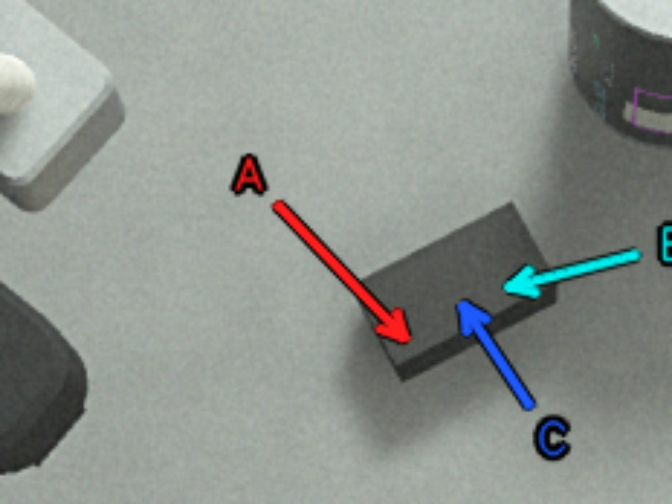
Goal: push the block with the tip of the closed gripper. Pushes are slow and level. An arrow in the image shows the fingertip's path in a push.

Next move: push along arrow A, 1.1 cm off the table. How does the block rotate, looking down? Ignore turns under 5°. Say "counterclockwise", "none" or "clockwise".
counterclockwise
